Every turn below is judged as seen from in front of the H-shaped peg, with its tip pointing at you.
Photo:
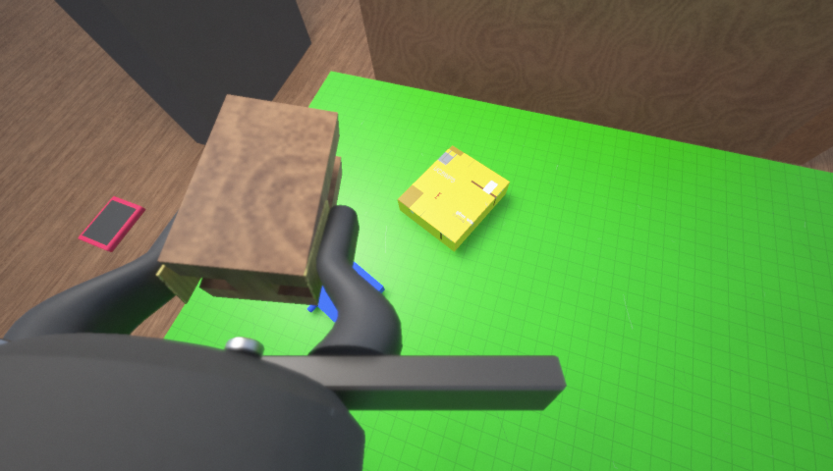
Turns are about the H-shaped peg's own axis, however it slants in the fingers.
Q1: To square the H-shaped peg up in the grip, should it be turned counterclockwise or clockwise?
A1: clockwise
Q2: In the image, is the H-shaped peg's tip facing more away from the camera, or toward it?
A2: away
